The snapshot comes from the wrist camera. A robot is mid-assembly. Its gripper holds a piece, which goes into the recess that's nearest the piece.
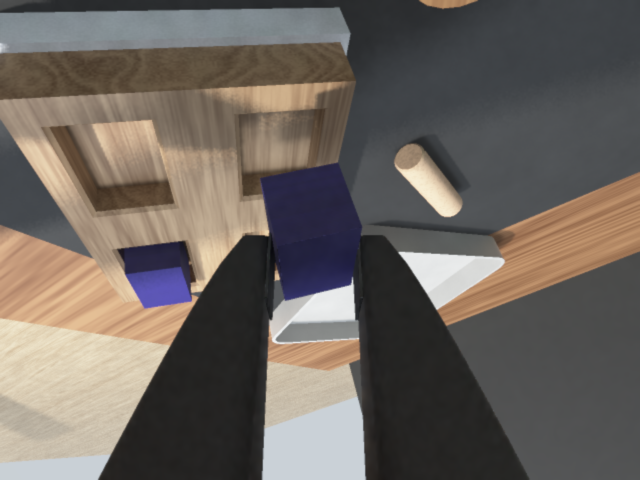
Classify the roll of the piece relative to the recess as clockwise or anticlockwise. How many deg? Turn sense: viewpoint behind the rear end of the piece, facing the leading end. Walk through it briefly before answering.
Across its leading end, its midline runs from x=266, y=214 to x=335, y=199
Matched to the recess, that would run from x=265, y=212 to x=334, y=201
So it's rolled about 6° anticlockwise
Final answer: 6 degrees anticlockwise
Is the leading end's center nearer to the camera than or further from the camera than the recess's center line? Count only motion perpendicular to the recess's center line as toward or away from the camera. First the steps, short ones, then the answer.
Leading end at x=300, y=206, recess at x=280, y=159
Gap along the axis ≈ 25.6 mm
Pushed straight in, it lands at x=285, y=146
Its miss has a component of 11.5 px nearer to the camera
Scale that way ≈ 1.98 px/mm
Offset = 11.5 / 1.98 = 5.8 mm
Final answer: nearer
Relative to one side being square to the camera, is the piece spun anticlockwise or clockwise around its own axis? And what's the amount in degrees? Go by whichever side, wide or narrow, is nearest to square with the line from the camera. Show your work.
Across its leading end, its midline runs from x=266, y=214 to x=335, y=199
Square to the camera, that would run from x=266, y=217 to x=335, y=196
So it's rolled about 8° clockwise
Final answer: 8 degrees clockwise
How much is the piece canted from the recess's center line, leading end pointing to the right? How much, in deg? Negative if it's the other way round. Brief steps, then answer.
Leading end at x=300, y=206
20 mm back along its center line: x=317, y=262
If it were straight, that would be at x=314, y=262
The difference has a component of 2.6 px to the right
At about 3.47 px/mm, that's 2.6 / 3.47 = 0.7 mm
Its rear end leans asin(0.7 / 20) = 2° that way, so its leading end points to the left
Final answer: -2
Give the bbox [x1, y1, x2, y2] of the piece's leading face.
[259, 162, 338, 243]
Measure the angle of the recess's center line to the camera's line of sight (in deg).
49
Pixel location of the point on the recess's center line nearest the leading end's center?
x=294, y=218
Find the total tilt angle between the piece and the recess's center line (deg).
2
